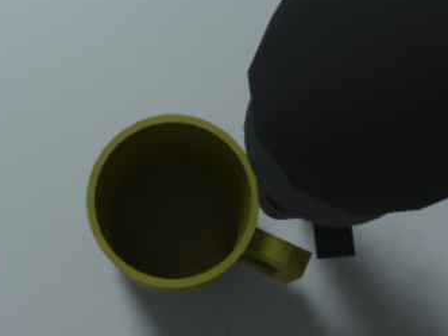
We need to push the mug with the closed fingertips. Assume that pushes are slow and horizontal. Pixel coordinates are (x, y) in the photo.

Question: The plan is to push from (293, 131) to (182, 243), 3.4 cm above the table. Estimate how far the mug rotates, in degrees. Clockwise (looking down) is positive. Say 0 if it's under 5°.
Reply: 35
